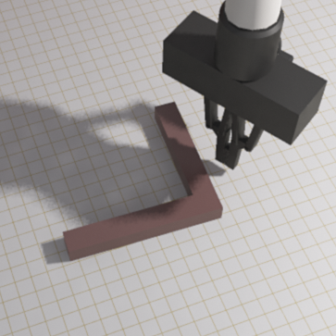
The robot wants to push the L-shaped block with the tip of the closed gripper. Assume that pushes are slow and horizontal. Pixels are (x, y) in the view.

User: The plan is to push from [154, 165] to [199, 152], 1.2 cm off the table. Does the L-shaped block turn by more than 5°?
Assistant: Yes
